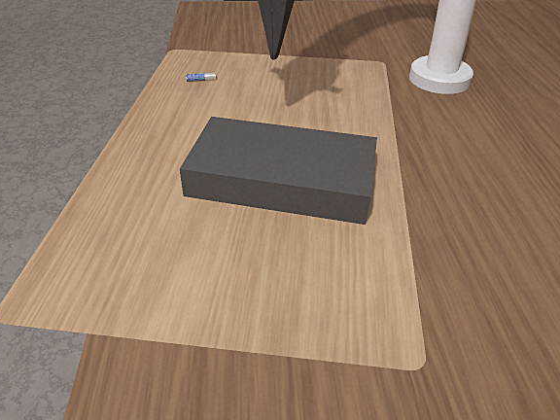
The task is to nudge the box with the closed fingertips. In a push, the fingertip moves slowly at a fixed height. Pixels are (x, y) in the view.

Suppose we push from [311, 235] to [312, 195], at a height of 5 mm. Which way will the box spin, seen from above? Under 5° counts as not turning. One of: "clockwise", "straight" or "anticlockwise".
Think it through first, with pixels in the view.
In the view, it goes mostly up.
The center of mass is at [282, 166]. Projected to the push's height, it's at [281, 175].
The push's line passes right of the center of mass.
Pushing up, right of the center of mass, turns it counterclockwise.
Answer: anticlockwise
